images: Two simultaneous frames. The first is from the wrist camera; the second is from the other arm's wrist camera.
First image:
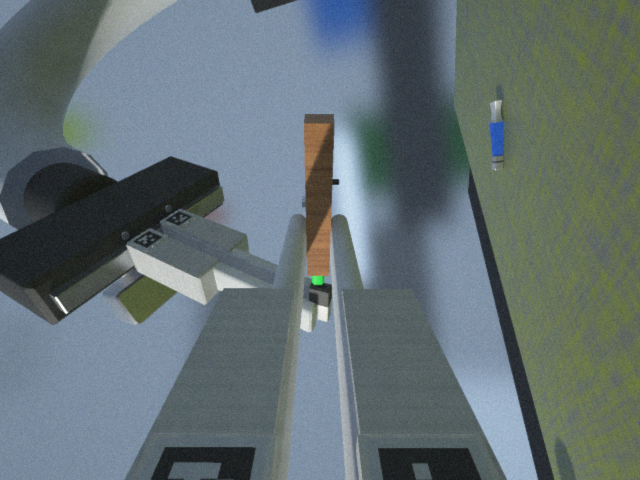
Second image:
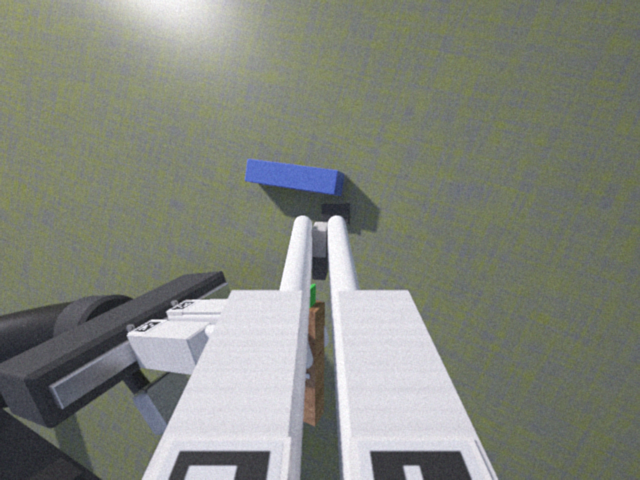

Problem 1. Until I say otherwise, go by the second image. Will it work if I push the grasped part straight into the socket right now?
No. Turn the grasped part 19 degrees clockwise, as seen from its rear end. Shift the grasped part 4.2 mm to the right and 0.7 mm nearer to the camera. Then slide it straight in.

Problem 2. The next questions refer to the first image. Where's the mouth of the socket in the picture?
(320, 285)

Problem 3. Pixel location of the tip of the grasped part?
(318, 283)

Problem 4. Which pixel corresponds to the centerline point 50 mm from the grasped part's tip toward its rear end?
(318, 195)

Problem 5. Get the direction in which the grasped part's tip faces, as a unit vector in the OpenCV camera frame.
[-0.01, 0.78, 0.63]

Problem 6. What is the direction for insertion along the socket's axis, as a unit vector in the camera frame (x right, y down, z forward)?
[-0.01, 0.78, 0.63]

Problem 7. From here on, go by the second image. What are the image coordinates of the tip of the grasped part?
(311, 286)

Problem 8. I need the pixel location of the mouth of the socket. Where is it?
(320, 275)

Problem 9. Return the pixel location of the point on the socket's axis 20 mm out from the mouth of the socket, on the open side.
(320, 312)

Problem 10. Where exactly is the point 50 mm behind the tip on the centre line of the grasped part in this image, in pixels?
(311, 372)

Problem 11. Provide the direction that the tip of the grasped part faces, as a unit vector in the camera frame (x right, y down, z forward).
[0.01, -0.94, -0.34]

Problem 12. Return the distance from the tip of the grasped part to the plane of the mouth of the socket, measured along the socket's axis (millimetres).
6.2 mm

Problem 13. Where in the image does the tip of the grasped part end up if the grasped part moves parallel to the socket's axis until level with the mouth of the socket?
(311, 274)

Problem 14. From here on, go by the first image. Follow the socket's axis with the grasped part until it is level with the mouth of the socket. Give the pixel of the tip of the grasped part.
(318, 291)
